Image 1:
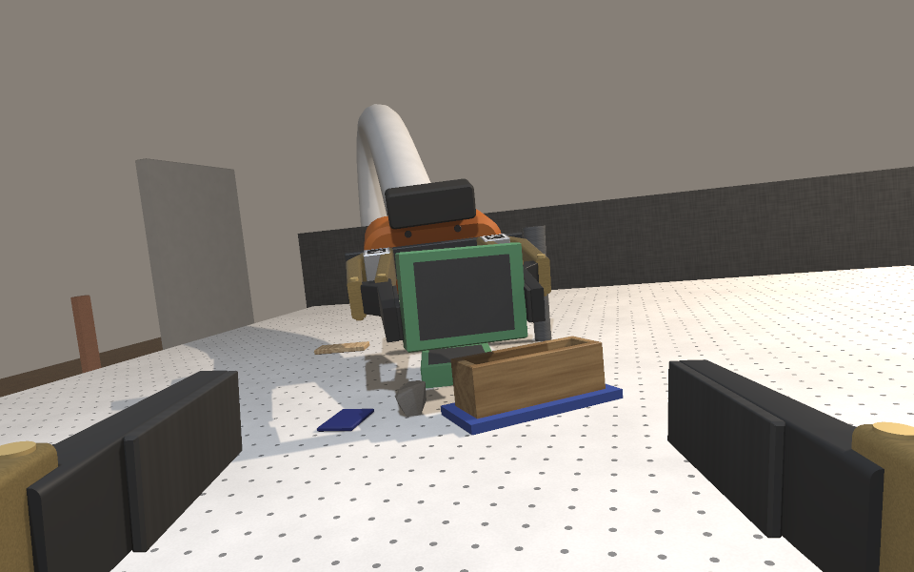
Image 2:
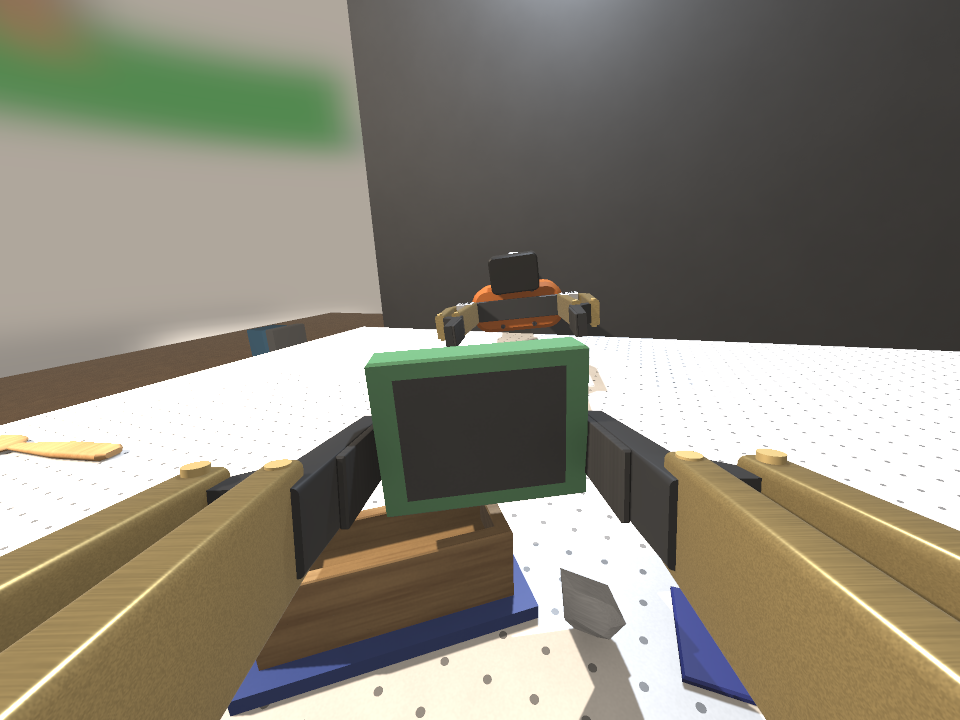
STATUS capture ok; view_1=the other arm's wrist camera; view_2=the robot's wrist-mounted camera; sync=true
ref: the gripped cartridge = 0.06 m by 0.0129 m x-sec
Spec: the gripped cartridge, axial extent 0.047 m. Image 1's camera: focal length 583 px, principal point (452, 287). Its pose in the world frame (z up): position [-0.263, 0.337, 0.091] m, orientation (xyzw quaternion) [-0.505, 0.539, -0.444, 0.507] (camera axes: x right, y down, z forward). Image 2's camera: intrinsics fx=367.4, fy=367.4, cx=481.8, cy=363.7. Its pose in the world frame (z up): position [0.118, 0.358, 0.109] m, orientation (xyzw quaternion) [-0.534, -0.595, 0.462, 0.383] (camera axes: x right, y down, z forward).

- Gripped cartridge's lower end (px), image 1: (465, 343)
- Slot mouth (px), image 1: (526, 350)
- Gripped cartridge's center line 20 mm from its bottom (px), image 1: (462, 302)
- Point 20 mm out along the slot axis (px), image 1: (523, 311)
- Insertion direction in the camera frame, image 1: [0.10, 0.99, 0.09]
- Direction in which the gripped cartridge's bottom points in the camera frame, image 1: [0.08, 0.99, 0.09]
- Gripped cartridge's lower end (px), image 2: (486, 493)
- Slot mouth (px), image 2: (386, 530)
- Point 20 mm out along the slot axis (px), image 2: (379, 473)
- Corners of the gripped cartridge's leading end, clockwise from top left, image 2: (394, 493), (569, 472), (582, 492), (390, 517)
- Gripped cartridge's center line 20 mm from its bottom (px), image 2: (482, 436)
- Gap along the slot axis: 8.3 mm
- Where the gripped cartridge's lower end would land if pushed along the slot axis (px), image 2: (487, 515)
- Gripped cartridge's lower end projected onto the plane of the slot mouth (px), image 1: (467, 359)
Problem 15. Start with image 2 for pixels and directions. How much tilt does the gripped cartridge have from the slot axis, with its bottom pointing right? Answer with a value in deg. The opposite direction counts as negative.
+1
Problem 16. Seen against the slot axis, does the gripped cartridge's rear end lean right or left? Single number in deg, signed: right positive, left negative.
-1
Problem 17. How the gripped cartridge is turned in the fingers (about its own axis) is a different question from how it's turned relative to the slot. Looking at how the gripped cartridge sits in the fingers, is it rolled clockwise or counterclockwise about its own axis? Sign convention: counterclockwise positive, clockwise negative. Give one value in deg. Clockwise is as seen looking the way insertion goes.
+6
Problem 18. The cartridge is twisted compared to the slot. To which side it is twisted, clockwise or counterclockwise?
Clockwise
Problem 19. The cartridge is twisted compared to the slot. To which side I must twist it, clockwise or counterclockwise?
Counterclockwise
